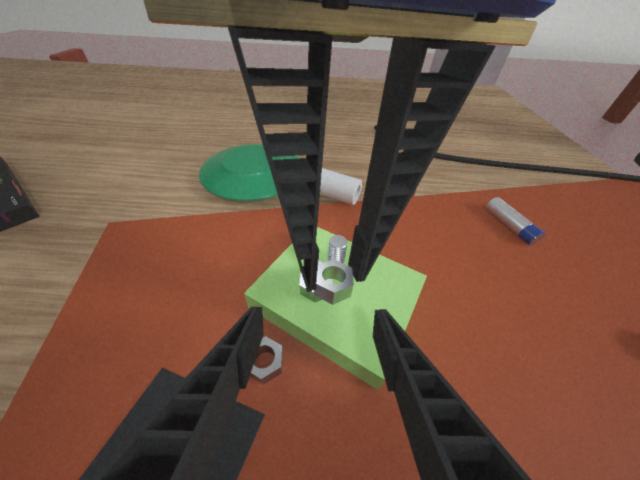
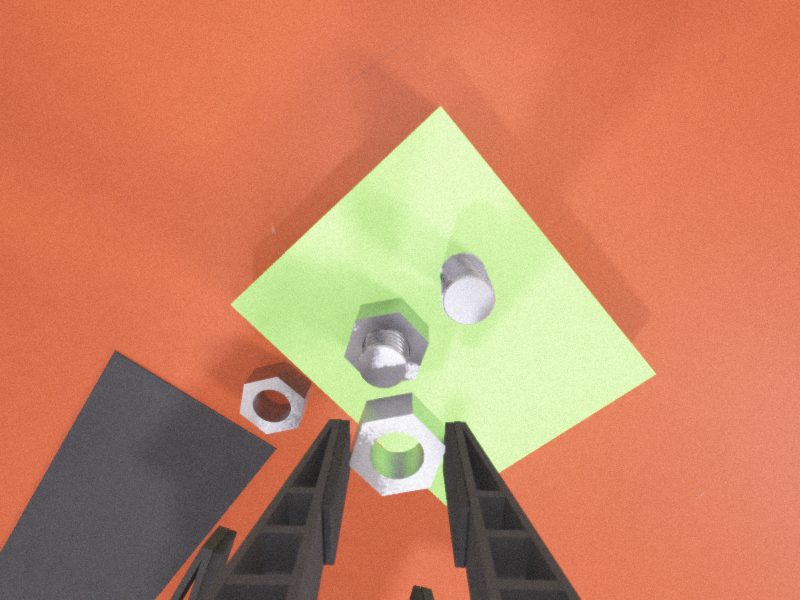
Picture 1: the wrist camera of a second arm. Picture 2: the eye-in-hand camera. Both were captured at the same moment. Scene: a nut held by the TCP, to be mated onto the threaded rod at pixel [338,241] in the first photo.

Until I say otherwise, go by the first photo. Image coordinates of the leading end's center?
(332, 287)
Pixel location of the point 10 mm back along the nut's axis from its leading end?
(333, 275)
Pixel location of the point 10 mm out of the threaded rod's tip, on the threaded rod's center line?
(339, 229)
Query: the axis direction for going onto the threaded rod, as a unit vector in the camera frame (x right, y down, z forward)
[-0.04, 0.69, 0.72]
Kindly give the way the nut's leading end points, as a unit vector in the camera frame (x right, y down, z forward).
[-0.06, 0.76, 0.65]
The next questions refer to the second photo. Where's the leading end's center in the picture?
(397, 430)
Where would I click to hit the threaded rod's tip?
(468, 301)
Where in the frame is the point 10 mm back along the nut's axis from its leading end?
(397, 455)
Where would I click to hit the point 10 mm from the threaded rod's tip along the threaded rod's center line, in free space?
(473, 320)
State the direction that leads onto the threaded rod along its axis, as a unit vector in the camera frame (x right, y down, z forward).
[0.05, -0.37, 0.93]
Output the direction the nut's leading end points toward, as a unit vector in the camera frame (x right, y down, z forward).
[0.01, -0.29, 0.96]
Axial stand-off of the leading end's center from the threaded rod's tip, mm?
2.0 mm
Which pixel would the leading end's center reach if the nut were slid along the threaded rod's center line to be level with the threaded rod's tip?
(398, 425)
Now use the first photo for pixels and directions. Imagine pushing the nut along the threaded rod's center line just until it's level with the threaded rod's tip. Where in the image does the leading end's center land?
(331, 289)
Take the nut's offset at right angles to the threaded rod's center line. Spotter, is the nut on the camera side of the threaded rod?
Yes
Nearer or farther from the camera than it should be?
nearer
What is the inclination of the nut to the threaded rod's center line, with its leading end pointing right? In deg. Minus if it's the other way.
-1
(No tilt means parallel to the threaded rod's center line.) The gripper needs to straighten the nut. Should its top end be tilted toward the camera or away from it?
toward
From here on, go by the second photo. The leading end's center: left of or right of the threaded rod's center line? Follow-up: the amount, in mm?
Left, 16.9 mm
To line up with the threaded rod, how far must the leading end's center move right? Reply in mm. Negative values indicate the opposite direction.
16.9
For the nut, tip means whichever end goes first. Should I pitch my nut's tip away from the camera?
No.
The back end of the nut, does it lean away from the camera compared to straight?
No
